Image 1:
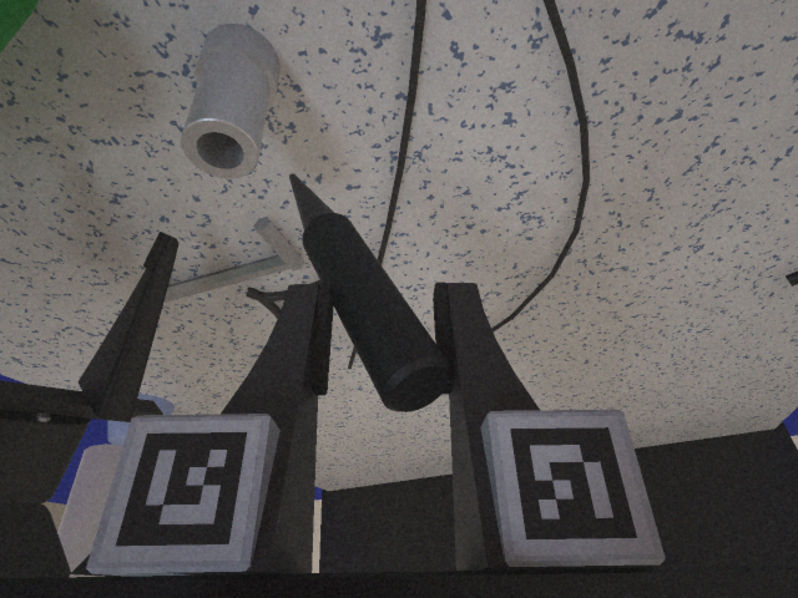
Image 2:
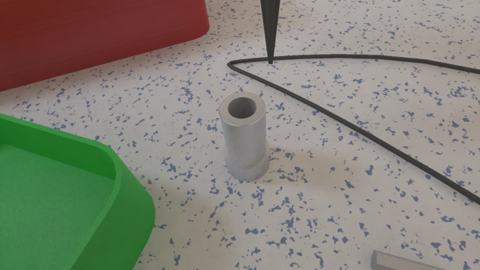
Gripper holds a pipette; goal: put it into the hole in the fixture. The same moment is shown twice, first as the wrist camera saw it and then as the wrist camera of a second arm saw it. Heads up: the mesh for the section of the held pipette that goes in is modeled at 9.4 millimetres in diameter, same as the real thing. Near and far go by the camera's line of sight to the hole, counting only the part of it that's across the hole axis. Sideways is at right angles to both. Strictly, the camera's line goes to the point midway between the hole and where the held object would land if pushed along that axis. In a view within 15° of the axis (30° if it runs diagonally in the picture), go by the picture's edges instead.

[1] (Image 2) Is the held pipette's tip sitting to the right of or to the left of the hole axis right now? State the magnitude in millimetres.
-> right, 13.0 mm
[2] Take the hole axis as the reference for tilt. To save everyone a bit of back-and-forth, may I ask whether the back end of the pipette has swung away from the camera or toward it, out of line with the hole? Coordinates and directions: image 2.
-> Away
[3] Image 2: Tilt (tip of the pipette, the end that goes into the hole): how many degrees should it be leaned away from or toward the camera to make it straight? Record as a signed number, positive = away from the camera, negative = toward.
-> 25.9°
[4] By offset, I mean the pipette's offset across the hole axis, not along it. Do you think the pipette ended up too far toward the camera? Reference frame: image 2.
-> No
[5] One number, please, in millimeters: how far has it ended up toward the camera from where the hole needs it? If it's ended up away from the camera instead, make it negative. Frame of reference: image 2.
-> -15.7 mm
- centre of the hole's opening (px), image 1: (220, 151)
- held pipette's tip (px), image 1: (292, 176)
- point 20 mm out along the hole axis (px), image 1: (207, 203)
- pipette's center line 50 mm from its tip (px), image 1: (356, 283)
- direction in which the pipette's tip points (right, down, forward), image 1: [-0.41, -0.60, 0.69]
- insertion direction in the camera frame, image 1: [-0.05, -0.83, 0.55]
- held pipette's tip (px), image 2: (270, 63)
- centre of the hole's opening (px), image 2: (242, 107)
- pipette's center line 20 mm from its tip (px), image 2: (270, 13)
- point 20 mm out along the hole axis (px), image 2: (238, 70)
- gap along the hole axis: 9.9 mm
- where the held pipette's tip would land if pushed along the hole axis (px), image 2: (270, 81)
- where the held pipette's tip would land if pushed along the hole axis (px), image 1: (295, 152)
